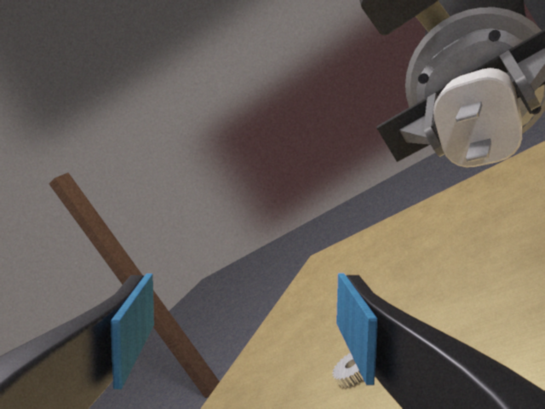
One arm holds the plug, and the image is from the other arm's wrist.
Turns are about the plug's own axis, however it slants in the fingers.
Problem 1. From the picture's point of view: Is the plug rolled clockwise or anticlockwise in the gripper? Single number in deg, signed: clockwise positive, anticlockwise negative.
+14
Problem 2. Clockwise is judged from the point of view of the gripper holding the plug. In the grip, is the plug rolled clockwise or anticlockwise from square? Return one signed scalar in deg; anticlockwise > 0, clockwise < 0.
+14
